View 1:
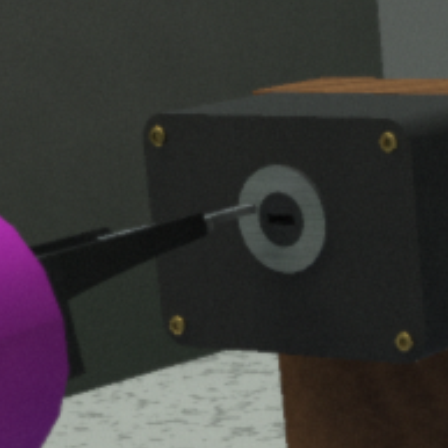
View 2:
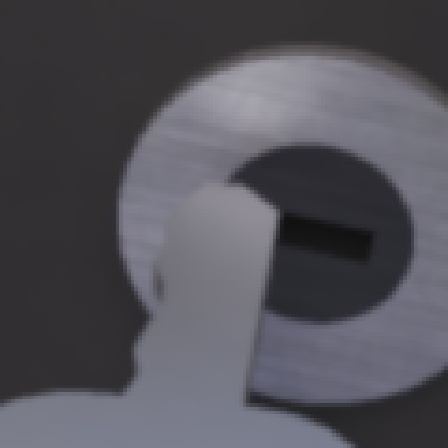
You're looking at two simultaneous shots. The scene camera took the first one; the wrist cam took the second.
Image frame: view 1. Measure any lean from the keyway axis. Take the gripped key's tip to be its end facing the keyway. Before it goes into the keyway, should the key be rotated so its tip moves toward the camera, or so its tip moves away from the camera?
It should be rotated so its tip moves toward the camera.
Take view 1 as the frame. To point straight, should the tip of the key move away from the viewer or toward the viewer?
toward
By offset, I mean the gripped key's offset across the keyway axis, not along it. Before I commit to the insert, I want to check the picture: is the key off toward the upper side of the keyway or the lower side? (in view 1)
It's off toward the upper side in the picture.
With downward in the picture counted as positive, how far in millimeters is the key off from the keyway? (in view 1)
-4.4 mm
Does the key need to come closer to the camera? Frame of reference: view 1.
Yes.
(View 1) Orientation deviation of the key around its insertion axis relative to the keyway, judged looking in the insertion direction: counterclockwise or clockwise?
counterclockwise
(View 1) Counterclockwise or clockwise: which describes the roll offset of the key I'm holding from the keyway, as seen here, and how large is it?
Counterclockwise, 8°.
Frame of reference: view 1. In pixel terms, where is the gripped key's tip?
(251, 207)
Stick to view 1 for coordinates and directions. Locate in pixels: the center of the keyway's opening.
(281, 219)
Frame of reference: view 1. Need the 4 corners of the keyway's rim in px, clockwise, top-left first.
(267, 213), (293, 215), (294, 225), (268, 224)
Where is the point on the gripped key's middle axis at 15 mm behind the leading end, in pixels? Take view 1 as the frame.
(212, 218)
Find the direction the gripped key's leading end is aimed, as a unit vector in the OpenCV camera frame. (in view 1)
[0.42, -0.27, 0.87]
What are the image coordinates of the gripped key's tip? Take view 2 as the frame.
(225, 197)
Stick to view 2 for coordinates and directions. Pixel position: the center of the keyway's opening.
(312, 234)
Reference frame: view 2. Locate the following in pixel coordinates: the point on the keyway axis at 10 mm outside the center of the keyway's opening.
(294, 315)
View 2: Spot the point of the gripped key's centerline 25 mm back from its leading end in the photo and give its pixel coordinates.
(172, 424)
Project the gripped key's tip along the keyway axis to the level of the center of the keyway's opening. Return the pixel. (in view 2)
(232, 173)
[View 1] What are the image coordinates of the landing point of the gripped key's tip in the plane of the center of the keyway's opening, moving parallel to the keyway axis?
(260, 205)
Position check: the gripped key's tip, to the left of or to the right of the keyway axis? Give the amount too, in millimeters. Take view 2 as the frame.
Left, 6.0 mm
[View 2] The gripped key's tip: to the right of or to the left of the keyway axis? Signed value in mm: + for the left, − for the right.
+6.0
